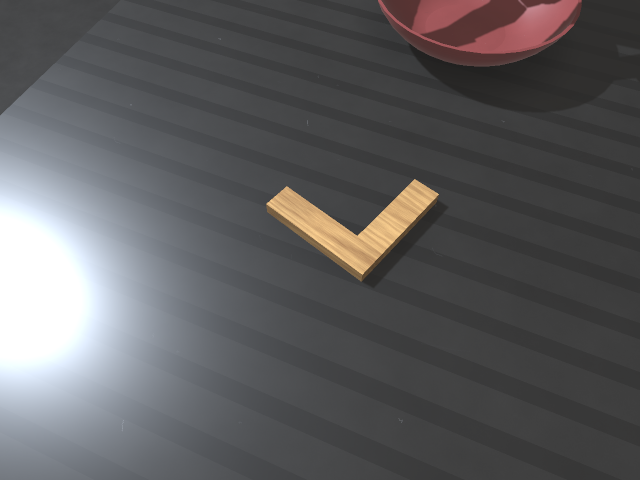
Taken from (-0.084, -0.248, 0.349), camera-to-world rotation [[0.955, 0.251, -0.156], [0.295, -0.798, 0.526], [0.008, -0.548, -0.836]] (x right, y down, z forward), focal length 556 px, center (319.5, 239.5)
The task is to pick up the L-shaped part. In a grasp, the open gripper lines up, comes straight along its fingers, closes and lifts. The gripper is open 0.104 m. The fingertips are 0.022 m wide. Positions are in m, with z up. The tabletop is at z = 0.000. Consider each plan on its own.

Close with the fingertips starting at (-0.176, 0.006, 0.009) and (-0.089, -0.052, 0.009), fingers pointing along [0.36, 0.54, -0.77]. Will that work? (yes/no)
no

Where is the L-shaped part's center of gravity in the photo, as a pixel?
(355, 226)

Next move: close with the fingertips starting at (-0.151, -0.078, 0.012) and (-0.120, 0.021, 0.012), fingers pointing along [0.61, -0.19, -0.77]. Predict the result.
It's held firmly, and lifts cleanly.

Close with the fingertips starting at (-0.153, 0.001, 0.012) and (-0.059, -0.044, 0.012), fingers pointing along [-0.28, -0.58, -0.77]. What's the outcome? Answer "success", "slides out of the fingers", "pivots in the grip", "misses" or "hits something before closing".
success

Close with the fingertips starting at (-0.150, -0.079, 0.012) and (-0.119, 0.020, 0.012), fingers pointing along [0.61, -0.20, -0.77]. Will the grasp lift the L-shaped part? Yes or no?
Yes

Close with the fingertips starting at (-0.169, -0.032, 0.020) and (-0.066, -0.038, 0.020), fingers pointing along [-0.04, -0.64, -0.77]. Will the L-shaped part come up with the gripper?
No.

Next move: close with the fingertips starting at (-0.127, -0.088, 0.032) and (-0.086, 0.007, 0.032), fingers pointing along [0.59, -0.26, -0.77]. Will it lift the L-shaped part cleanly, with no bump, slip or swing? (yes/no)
no

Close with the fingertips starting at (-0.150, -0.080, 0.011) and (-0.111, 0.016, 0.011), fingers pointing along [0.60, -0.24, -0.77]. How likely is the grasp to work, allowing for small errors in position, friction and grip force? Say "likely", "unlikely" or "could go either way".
likely

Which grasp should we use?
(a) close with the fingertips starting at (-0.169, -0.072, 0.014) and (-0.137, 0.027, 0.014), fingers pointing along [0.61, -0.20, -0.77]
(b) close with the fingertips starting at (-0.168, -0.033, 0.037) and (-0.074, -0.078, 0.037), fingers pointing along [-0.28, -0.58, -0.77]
(a)
